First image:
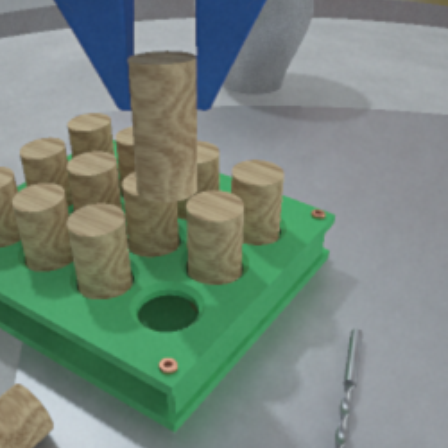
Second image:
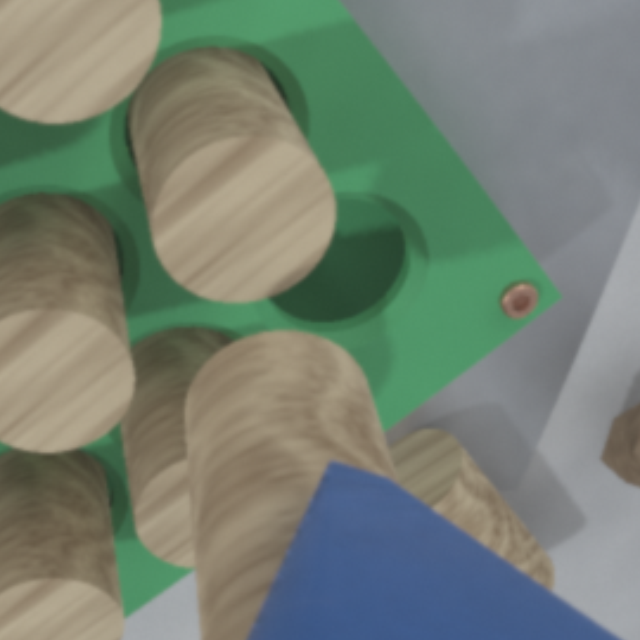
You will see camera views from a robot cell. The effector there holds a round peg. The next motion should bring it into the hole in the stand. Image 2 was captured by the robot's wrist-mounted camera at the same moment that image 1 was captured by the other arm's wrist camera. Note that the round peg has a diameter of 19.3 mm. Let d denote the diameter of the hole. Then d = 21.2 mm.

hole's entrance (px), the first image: (167, 305)
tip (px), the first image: (167, 188)
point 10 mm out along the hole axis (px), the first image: (166, 283)
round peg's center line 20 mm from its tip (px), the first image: (164, 130)
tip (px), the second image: (278, 410)
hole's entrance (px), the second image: (341, 274)
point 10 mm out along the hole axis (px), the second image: (361, 313)
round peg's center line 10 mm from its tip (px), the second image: (289, 470)
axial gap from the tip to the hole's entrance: 35.2 mm
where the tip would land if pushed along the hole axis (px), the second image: (223, 249)
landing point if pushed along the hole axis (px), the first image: (171, 273)

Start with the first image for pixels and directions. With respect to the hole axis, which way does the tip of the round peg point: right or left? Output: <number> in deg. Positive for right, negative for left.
-1

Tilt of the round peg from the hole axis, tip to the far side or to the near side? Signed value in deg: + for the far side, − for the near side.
-6

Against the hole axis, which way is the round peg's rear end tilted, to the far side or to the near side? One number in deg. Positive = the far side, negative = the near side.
6

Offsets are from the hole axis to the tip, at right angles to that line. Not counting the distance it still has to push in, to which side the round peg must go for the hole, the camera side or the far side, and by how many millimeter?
To the camera side, 17.0 mm.

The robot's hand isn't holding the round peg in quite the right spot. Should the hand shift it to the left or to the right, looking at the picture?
It should shift it to the left.
